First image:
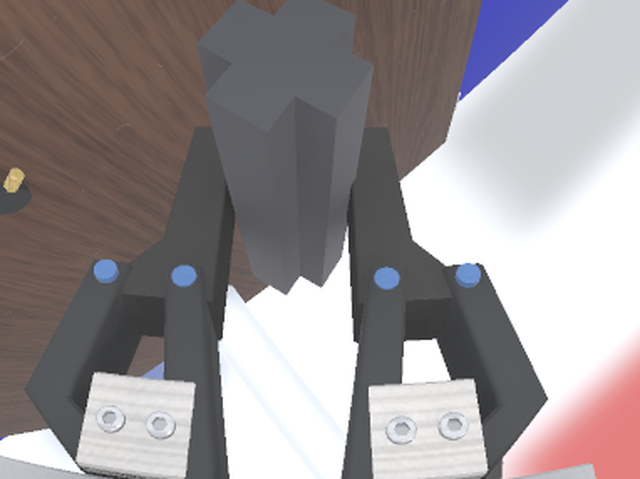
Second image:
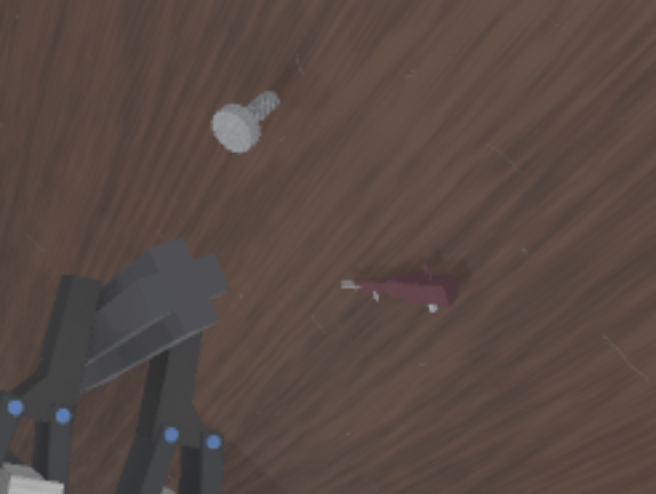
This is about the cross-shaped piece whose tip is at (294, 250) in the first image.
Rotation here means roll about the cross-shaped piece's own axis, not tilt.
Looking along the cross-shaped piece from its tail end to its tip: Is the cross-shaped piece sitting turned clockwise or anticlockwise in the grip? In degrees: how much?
32° clockwise
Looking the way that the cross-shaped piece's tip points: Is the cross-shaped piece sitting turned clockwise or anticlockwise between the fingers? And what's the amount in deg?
32° clockwise
